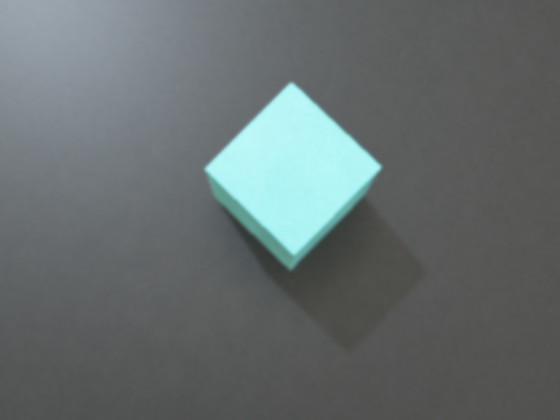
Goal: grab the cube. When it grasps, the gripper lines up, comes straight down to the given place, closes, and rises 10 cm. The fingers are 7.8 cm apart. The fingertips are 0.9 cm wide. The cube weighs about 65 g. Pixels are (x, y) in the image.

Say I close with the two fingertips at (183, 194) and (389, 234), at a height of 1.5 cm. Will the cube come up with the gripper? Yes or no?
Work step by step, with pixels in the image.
Way in: clear.
The fingers overlap it by 2.6 cm from their tips.
Width at the pads: 4.9 cm
Once gripped, the pads press on it about 15° from head-on.
Weight: about 65 g
Center of mass: (290, 182), 1.2 cm horizontally from the middle of where it's gripped
The pads can hold that.
Answer: Yes
